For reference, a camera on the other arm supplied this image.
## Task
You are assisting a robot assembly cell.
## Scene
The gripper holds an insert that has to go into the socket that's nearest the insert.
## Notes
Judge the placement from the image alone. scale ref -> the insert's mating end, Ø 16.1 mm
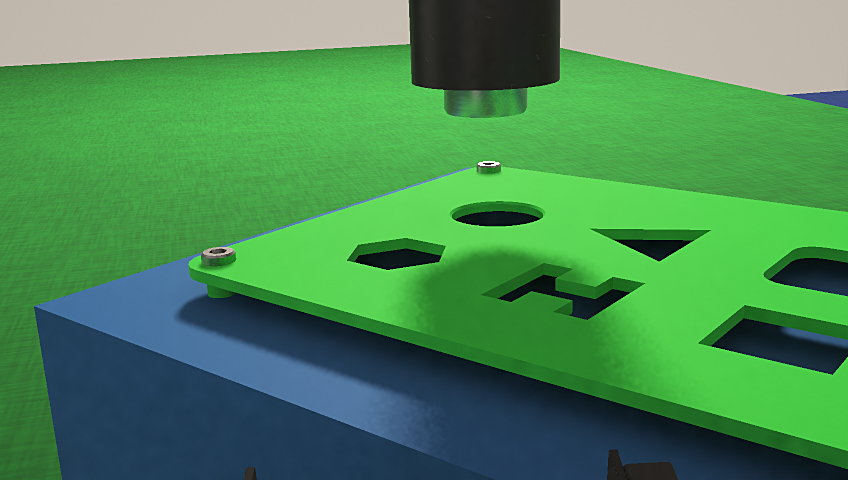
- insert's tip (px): (485, 111)
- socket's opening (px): (497, 213)
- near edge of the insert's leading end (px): (485, 117)
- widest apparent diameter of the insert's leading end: 79 px
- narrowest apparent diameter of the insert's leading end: 12 px
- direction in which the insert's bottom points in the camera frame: [0.03, 0.96, 0.29]
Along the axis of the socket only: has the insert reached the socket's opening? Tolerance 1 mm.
no
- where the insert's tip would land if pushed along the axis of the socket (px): (486, 214)
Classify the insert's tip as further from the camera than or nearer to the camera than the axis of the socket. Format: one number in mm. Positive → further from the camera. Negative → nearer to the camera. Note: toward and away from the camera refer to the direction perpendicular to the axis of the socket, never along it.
-0.5
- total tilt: 0°
